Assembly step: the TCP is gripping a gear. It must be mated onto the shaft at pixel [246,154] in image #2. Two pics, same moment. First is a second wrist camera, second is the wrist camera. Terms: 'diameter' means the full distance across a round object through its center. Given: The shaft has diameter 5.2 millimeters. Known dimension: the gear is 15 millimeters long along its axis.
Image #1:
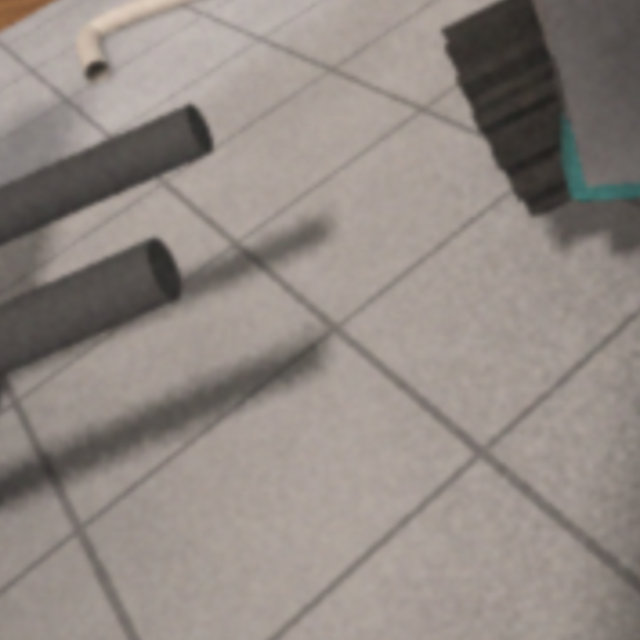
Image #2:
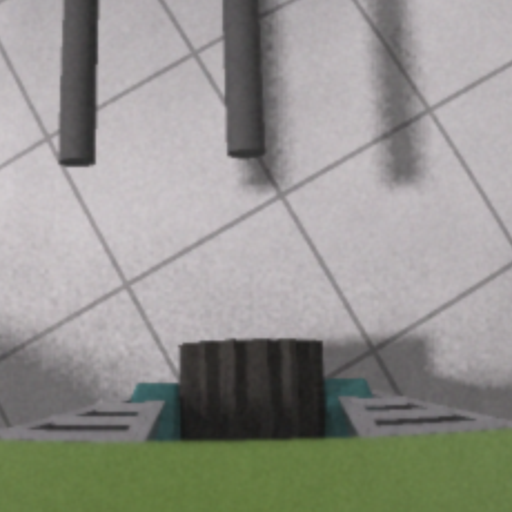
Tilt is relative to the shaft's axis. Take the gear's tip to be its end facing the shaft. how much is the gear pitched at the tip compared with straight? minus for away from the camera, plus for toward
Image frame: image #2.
-3°

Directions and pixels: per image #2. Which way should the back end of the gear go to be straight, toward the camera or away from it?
Away from the camera, by 3°.

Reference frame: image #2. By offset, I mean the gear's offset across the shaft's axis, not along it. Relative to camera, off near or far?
Far

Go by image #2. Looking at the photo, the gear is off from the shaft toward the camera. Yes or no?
No
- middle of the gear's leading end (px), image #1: [490, 121]
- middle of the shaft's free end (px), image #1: [200, 128]
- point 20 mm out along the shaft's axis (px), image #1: [393, 44]
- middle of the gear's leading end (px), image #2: [250, 344]
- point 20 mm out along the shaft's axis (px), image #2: [251, 303]
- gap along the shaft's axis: 25.1 mm
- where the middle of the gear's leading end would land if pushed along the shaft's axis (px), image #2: [244, 173]
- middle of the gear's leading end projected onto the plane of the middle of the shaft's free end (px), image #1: [255, 223]

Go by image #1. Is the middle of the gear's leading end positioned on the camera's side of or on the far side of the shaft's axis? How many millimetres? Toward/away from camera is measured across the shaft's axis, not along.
far side, 4.1 mm

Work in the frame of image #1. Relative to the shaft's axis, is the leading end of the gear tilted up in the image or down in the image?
down

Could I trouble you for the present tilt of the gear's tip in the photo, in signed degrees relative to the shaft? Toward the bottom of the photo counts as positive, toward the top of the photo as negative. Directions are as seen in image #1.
+3°
